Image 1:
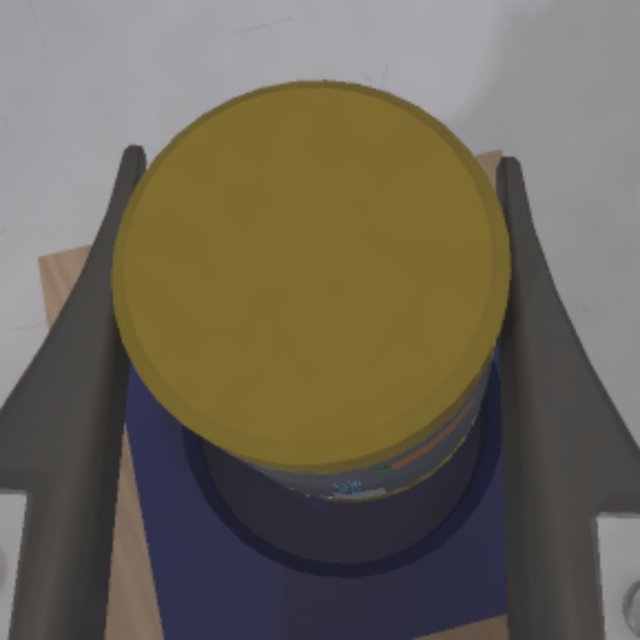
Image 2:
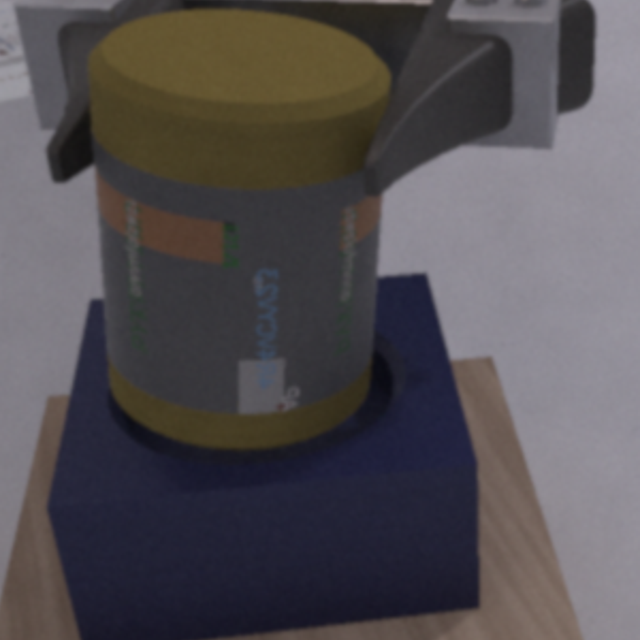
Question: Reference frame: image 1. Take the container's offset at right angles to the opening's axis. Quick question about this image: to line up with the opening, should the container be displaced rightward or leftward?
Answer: It should be displaced leftward.
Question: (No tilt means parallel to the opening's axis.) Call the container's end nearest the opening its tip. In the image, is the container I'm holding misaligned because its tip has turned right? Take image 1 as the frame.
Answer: Yes
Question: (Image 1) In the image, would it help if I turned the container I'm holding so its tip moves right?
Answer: No
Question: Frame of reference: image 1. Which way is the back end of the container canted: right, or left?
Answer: It's canted left.
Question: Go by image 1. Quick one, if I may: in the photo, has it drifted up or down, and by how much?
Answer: Up, 6.2 mm
